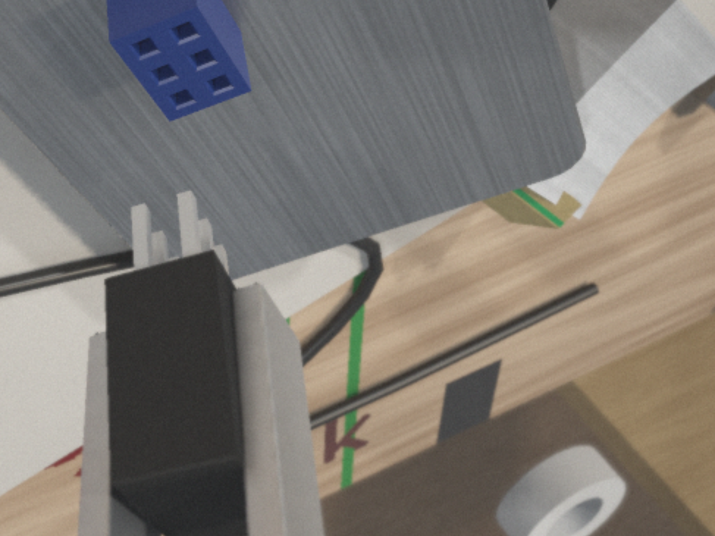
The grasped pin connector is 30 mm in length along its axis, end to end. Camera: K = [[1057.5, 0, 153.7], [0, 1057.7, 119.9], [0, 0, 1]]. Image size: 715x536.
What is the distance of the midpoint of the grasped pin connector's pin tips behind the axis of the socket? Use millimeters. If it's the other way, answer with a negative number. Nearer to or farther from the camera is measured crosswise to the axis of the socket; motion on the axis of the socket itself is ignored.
2
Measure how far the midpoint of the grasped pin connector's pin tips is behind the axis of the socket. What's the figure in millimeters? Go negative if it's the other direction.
2
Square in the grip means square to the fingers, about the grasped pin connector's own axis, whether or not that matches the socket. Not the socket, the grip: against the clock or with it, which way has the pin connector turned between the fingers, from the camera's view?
with
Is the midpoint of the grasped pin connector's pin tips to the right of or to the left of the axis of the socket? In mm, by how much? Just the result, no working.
left, 2 mm
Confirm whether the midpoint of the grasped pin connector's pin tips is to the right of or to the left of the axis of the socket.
left
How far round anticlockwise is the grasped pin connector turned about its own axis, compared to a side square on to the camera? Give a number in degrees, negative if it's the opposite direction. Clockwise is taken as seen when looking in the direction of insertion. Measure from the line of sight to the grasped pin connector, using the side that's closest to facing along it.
17
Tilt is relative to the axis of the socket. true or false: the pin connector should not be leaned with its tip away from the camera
true
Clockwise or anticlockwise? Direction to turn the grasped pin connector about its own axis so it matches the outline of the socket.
anticlockwise
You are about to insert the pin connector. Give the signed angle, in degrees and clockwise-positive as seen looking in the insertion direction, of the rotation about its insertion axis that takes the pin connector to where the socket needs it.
-5°
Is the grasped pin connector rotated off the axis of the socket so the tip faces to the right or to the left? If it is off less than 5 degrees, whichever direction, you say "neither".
neither
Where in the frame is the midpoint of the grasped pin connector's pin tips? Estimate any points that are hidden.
(180,230)
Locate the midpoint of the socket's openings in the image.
(182,67)
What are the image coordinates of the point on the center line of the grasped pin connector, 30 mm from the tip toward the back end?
(204,503)
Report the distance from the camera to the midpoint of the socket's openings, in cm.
12.6 cm
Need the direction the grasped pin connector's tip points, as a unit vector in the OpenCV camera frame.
[-0.05, -0.73, 0.68]
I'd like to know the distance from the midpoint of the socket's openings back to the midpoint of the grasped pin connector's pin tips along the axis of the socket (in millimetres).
22 mm
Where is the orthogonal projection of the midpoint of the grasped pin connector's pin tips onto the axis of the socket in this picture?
(201,216)
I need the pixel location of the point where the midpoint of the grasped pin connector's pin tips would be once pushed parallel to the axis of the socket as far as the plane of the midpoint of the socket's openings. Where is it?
(164,81)
